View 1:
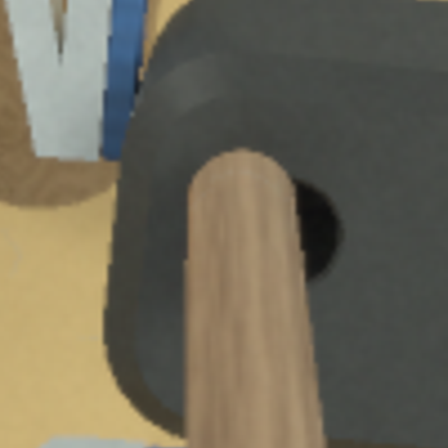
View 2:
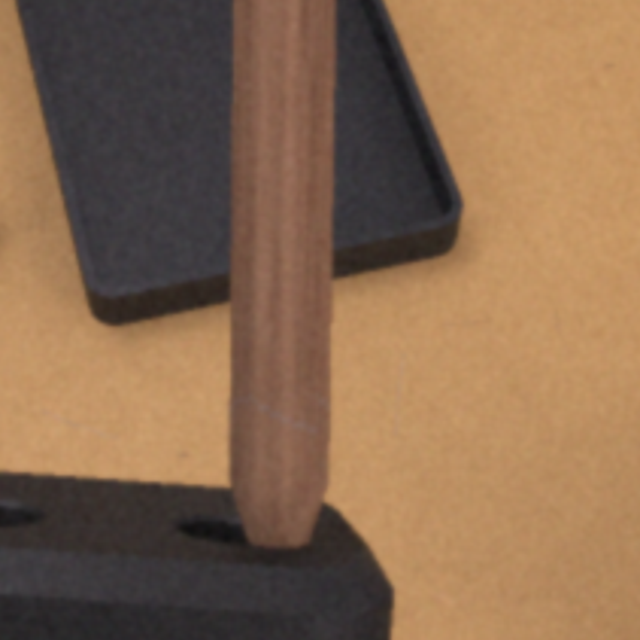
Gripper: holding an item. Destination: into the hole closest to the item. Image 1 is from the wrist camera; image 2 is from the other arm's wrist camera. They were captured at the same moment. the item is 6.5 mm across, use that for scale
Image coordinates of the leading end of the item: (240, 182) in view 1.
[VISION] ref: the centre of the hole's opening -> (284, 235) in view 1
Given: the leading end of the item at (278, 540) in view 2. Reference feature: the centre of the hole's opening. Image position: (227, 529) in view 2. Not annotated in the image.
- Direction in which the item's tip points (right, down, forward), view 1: [-0.07, -0.11, 0.99]
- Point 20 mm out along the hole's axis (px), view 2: (249, 231)
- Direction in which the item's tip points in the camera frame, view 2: [-0.01, 1.00, 0.04]
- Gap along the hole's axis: 0.3 mm
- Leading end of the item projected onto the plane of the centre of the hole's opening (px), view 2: (277, 544)
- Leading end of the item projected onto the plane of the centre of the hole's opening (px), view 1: (240, 181)

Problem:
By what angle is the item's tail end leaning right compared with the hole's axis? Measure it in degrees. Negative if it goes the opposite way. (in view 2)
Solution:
-3.7

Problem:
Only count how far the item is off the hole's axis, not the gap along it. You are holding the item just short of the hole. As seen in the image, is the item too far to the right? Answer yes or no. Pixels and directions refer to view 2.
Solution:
Yes

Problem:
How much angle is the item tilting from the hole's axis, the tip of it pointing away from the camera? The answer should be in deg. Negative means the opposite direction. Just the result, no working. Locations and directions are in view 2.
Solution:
-0.5

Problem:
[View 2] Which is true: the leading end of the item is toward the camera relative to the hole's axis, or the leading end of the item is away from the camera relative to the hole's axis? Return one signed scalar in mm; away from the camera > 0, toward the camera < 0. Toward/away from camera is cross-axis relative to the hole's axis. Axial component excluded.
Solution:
-2.8

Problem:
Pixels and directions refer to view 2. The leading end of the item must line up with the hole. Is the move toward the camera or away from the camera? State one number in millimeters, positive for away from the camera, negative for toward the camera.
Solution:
2.8

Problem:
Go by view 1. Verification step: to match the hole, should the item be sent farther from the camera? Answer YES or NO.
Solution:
YES

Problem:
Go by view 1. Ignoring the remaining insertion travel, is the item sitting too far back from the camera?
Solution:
No.

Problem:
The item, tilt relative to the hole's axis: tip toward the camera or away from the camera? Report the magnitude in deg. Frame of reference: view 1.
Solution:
Toward, 0.8 degrees
